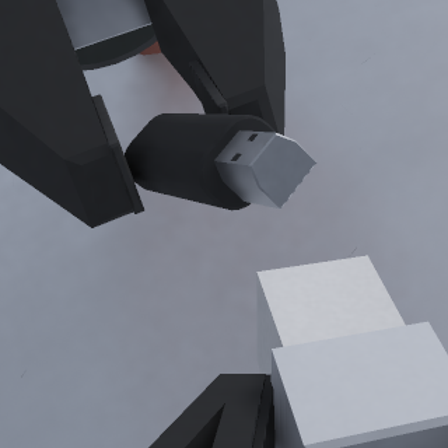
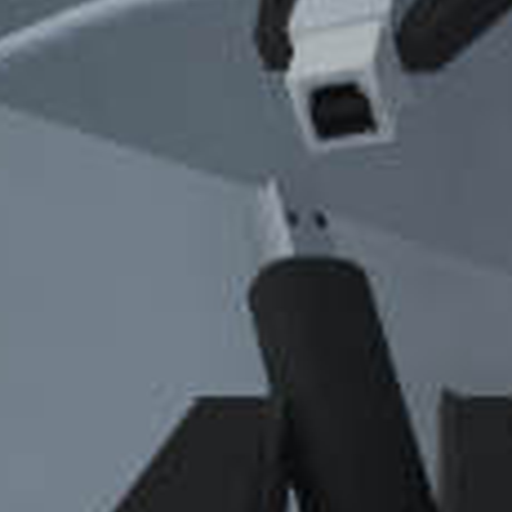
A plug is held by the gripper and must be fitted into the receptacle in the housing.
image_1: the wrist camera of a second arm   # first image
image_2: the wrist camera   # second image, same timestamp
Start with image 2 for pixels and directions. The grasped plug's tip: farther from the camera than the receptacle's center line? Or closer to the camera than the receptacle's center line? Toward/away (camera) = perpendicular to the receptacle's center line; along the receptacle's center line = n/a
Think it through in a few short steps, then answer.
Image 2: leading end at (284, 201), receptacle at (339, 110)
Image 1: leading end at (281, 167), receptacle at (312, 307)
Let g be the gap along the axis, d the offset away from image 2's camera, and s the offset to the right in image 2
s ≈ -3.6 mm
In image 2 it looks 11.9 mm out along the axis: 0.5 g + 0.87 d + 0.02 s = 11.9
In image 1 it looks 17.8 mm out along the axis: 0.65 g - 0.75 d - 0.15 s = 17.8
Solving: g = 25.5 mm, d = -0.9 mm
So: closer
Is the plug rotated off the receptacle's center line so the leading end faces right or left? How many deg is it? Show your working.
Leading end at (284, 201)
30 mm back along its center line: (343, 418)
If it were straight, that would be at (235, 364)
The difference has a component of 120.8 px right
At about 9.77 px/mm, that's 120.8 / 9.77 = 12.4 mm
Its back end leans asin(12.4 / 30) = 24° that way, so its leading end points left
So: 24 degrees left
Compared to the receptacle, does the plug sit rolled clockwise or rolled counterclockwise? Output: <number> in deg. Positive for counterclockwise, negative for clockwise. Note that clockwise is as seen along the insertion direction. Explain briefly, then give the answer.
Across its leading end, its midline runs from (252, 198) to (314, 204)
Matched to the receptacle, that would run from (252, 212) to (316, 189)
So it's rolled about 39° clockwise
So: -39
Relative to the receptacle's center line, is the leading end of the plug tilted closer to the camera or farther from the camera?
closer
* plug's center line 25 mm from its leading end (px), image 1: (208, 158)
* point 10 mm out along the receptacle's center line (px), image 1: (289, 254)
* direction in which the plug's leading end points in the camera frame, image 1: [0.53, -0.04, -0.85]
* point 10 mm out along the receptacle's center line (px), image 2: (329, 148)
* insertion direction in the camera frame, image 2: [0.09, -0.64, 0.77]
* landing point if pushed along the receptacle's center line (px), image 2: (315, 96)
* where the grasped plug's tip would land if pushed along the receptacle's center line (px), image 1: (336, 283)
